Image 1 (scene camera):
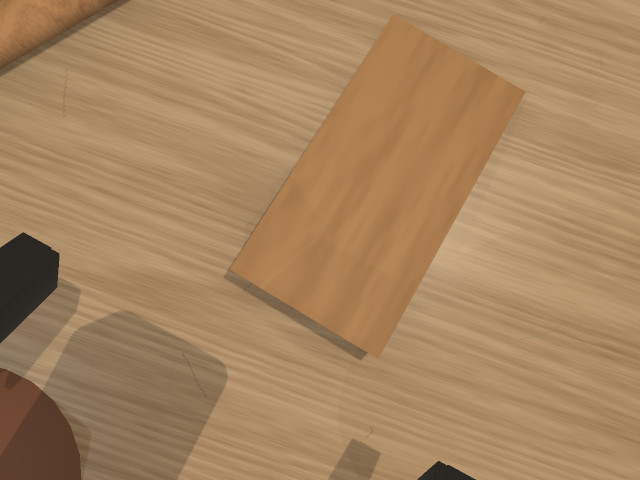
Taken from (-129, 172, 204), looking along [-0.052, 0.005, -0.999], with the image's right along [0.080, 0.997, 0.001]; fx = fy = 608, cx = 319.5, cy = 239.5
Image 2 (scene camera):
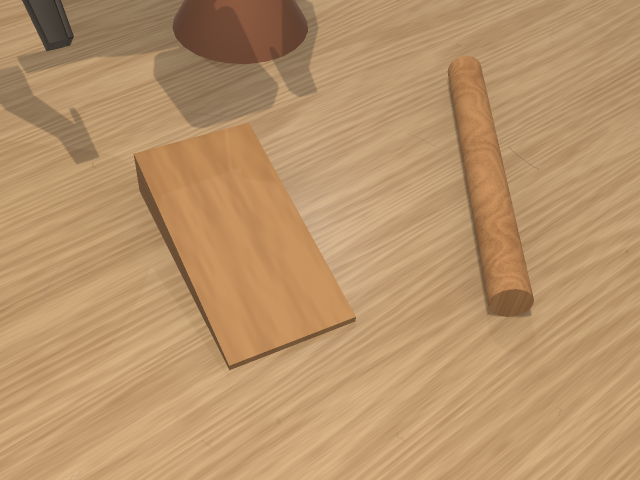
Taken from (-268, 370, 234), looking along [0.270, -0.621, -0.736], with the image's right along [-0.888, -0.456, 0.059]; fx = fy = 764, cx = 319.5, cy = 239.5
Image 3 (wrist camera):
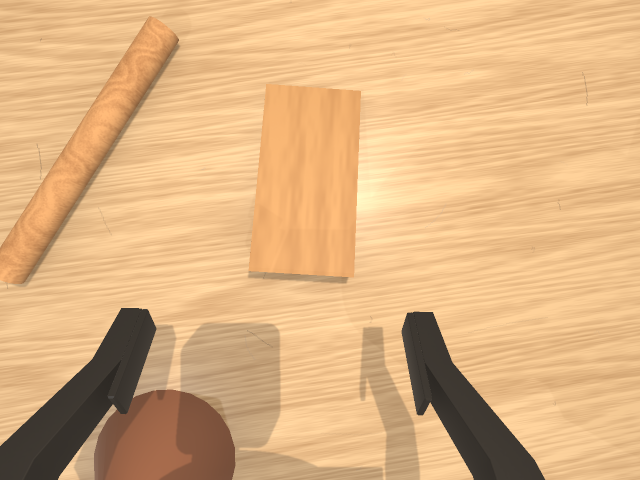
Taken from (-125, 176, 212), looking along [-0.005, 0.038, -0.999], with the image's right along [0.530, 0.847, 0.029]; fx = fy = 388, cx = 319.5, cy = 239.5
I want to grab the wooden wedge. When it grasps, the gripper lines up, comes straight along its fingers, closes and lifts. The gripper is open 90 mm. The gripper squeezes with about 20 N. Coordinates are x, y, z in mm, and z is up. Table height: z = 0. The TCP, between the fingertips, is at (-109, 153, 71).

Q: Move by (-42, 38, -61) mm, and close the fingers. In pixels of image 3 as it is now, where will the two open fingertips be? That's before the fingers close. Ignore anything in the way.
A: (220, 188) and (393, 192)

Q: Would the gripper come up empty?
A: No.
